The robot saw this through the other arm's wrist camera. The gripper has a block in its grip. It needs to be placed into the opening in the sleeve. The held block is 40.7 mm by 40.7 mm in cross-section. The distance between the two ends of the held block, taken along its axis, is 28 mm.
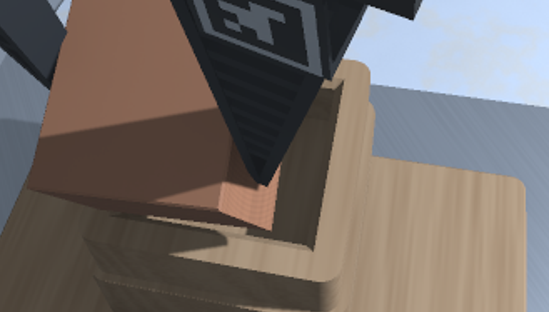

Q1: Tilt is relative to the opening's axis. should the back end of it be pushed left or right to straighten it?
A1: right

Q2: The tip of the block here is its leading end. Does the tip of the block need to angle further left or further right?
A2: Further left

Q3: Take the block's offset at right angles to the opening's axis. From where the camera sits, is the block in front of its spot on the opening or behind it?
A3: in front

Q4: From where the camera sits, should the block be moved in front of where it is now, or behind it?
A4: behind

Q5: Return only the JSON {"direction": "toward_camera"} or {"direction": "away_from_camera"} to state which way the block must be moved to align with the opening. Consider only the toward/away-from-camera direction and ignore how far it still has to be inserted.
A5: {"direction": "away_from_camera"}

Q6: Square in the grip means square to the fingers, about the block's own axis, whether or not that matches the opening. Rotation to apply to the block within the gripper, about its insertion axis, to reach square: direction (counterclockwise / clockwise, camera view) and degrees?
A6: clockwise, 17°

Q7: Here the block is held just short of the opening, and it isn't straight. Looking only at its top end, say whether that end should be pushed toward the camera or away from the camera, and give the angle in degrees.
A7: Away from the camera, 15°

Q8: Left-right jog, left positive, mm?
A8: -6.9 mm

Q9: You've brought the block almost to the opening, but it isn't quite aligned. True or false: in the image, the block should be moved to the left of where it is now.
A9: False

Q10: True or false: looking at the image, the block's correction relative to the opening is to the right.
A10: True
